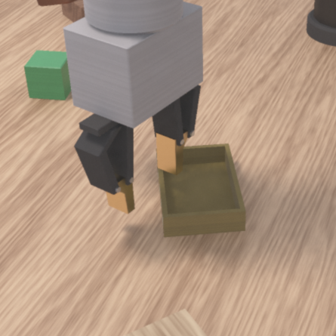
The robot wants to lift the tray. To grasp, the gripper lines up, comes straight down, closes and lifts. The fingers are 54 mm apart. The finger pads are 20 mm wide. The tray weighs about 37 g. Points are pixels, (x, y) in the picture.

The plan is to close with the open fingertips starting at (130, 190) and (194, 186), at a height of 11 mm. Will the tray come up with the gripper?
Yes.
